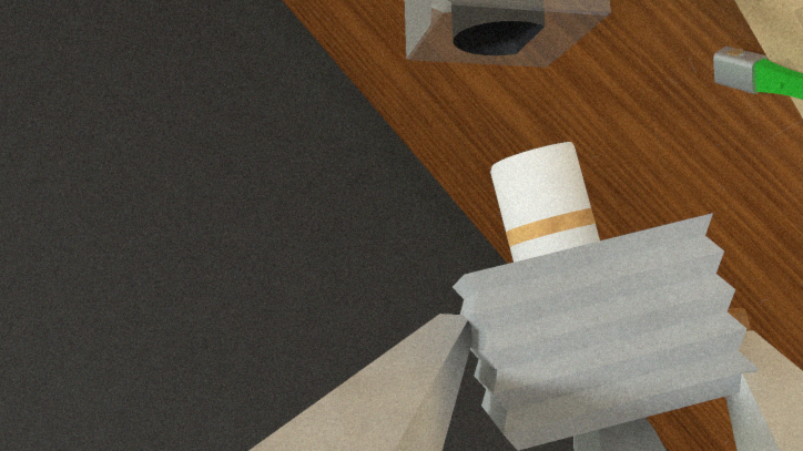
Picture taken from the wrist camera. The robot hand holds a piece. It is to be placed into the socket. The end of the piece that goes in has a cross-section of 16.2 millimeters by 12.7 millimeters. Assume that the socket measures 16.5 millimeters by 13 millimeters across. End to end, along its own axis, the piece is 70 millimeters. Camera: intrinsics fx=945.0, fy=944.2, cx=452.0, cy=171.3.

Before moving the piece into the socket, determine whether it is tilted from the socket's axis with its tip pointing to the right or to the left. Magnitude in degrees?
left, 11°
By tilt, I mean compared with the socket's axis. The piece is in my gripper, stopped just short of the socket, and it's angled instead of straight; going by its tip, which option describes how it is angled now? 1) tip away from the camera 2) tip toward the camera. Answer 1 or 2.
2
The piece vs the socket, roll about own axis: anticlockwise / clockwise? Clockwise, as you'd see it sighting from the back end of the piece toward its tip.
anticlockwise
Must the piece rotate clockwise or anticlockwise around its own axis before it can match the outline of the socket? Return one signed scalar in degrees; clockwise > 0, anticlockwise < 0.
14
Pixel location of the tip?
(538, 155)
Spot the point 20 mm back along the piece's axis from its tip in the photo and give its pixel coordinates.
(570, 277)
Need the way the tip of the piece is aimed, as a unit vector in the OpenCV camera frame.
[-0.24, -0.96, 0.15]
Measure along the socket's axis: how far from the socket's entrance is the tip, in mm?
20 mm
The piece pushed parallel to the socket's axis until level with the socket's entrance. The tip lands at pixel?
(531, 38)
